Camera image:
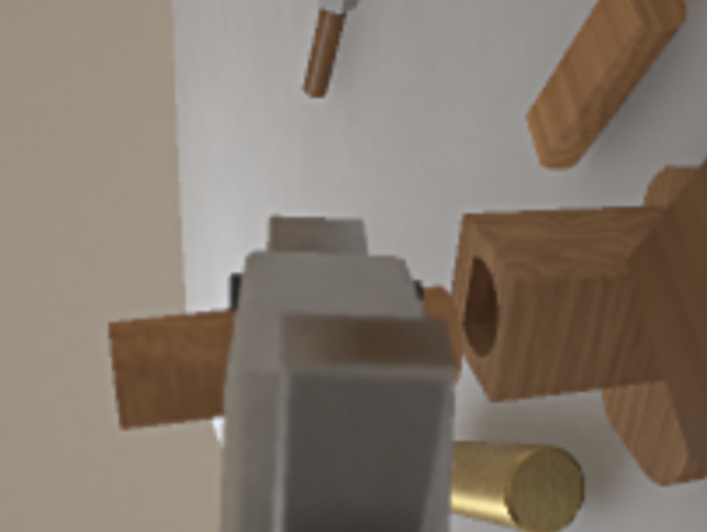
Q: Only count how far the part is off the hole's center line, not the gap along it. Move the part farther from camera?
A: Yes
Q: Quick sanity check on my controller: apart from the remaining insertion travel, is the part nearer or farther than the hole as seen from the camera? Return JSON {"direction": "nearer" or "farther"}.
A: {"direction": "nearer"}
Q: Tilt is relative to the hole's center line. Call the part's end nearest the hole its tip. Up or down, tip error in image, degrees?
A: Up 2°
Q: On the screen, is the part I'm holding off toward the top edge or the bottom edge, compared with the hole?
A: bottom
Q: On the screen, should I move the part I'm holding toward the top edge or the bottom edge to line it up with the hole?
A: top
